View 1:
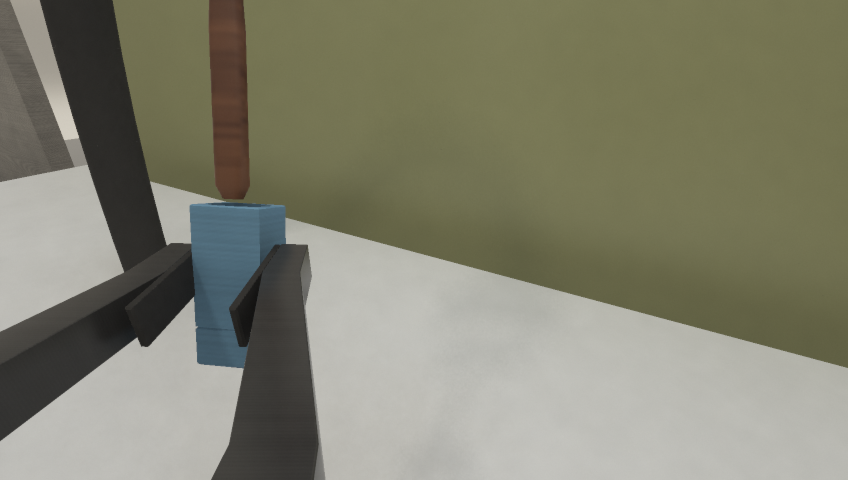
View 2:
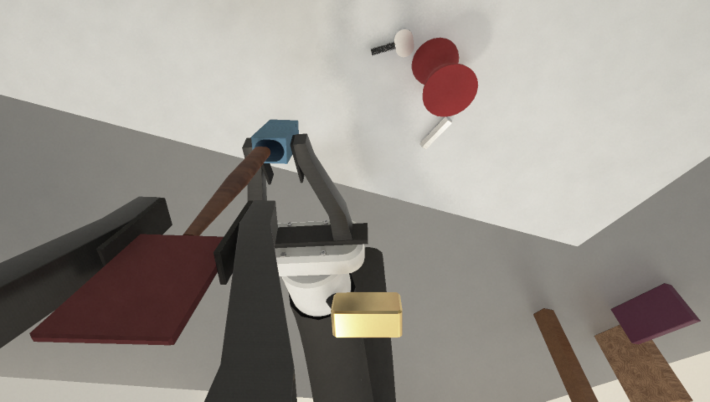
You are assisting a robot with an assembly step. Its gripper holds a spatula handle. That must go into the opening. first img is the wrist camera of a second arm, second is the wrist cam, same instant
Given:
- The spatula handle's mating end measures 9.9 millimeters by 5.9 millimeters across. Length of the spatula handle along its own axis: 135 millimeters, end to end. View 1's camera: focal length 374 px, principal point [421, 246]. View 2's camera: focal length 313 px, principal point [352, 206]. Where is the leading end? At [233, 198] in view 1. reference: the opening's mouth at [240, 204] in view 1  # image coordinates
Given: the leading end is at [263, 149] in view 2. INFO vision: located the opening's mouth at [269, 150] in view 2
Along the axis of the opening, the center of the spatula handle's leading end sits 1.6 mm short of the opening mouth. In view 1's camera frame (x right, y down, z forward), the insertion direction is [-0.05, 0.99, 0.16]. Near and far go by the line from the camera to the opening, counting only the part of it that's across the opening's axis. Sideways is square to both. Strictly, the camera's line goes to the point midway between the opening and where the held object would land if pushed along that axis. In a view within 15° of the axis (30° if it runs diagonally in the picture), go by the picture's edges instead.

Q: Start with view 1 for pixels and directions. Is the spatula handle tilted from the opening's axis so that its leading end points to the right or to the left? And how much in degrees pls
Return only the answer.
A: 0.1 degrees right

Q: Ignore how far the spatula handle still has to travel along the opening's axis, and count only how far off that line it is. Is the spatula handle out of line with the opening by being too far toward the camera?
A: No

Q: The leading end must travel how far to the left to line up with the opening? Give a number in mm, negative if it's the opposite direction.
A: -2

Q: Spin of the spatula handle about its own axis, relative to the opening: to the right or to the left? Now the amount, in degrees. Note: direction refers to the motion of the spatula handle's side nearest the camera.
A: 0.0 degrees
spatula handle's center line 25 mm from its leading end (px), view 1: [230, 112]
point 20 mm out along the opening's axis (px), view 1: [238, 135]
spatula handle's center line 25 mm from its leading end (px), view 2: [251, 164]
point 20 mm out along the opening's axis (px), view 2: [260, 162]
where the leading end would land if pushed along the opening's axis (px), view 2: [264, 148]
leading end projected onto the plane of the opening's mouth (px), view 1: [233, 204]

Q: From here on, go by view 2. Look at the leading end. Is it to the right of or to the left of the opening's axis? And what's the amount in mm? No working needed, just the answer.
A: 3 mm left
